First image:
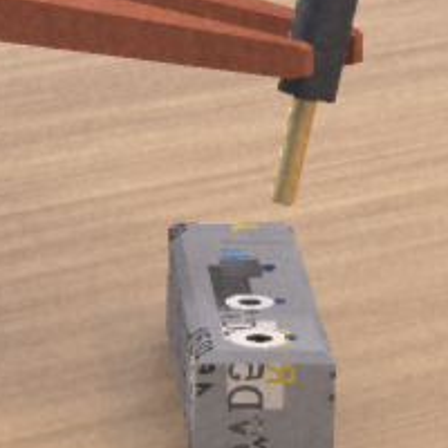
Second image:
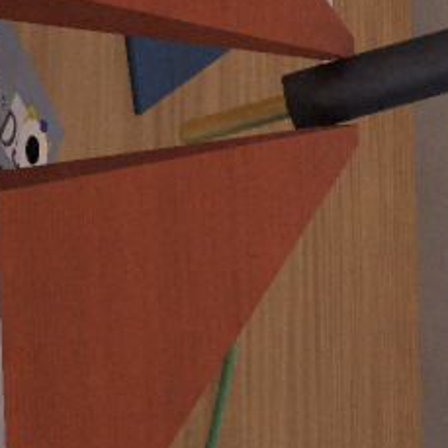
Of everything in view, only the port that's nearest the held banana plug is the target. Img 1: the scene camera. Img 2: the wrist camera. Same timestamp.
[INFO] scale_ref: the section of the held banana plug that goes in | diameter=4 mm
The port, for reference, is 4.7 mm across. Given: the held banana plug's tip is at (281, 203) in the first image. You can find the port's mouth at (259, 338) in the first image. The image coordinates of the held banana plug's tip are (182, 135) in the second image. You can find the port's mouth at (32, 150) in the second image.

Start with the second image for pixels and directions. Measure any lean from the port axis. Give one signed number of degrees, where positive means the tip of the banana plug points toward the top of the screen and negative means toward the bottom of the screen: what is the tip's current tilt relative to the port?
-13
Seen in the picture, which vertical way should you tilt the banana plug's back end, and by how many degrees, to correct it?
Down, 13°
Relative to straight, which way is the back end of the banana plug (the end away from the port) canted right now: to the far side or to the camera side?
Far side
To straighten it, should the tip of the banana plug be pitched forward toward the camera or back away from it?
The tip should be pitched back away from the camera.
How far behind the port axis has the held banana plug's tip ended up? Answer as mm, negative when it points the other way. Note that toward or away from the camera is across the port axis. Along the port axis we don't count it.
3.0
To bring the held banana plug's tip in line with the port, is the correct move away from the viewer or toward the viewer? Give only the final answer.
Toward
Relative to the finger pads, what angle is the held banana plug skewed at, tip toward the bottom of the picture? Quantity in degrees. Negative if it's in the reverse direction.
13
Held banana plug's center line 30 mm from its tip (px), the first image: (322, 23)
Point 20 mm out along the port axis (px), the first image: (262, 221)
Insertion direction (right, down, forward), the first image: [-0.02, 0.95, 0.32]
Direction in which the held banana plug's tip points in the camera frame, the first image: [-0.21, 0.96, 0.19]
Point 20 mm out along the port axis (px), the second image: (155, 145)
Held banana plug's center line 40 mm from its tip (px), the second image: (427, 66)
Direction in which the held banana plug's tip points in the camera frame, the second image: [-0.96, 0.27, 0.05]
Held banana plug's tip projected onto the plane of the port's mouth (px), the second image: (41, 141)
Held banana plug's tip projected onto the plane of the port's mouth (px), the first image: (278, 340)
